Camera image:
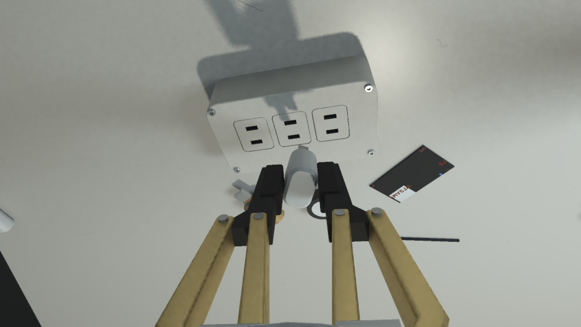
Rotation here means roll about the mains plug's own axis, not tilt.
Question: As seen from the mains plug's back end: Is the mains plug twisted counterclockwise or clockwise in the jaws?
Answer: clockwise

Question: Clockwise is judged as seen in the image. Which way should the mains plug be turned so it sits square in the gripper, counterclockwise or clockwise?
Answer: counterclockwise

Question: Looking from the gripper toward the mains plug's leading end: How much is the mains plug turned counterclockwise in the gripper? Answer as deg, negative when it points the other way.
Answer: -19
